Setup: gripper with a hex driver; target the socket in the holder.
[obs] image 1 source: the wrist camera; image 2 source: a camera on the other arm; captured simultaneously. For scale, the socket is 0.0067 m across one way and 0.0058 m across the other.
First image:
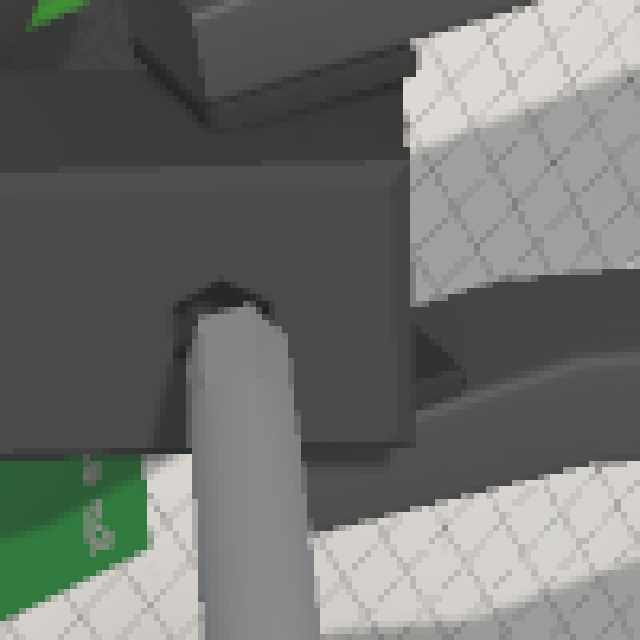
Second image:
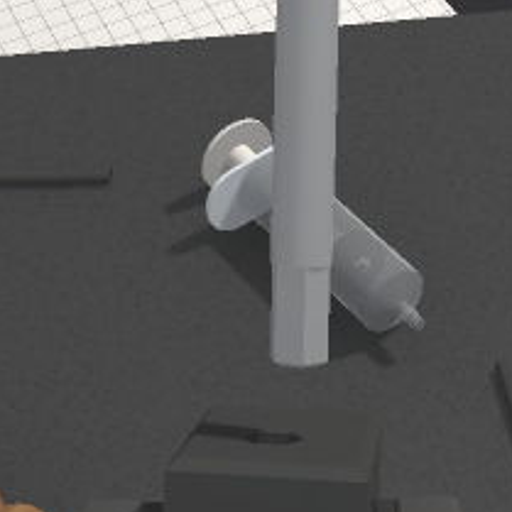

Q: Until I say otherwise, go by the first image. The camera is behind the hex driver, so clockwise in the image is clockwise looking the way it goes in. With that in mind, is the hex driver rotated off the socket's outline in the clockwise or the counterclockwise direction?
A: It's rotated off in the clockwise direction.
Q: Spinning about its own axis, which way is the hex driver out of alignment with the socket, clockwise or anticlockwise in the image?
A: It's out clockwise.
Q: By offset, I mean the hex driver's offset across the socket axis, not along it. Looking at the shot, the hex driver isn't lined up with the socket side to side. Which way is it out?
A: Right
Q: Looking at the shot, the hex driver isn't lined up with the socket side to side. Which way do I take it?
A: Left
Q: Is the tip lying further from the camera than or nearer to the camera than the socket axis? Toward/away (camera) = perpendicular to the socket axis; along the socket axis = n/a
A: nearer
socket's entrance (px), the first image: (222,332)
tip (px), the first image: (236,347)
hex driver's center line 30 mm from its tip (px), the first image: (258,593)
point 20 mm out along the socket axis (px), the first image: (221,481)
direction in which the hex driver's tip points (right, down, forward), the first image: [-0.09, -0.37, 0.92]
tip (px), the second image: (298,362)
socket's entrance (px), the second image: (270,436)
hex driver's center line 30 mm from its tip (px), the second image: (306,60)
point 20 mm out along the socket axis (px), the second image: (278,237)
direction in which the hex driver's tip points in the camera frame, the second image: [-0.03, 1.00, 0.06]
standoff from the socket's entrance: 0.008 m
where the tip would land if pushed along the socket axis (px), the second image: (295,440)
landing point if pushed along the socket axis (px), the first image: (236,293)
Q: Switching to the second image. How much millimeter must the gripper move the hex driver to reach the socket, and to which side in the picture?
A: 2 mm to the left
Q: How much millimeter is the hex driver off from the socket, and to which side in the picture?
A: 2 mm to the right
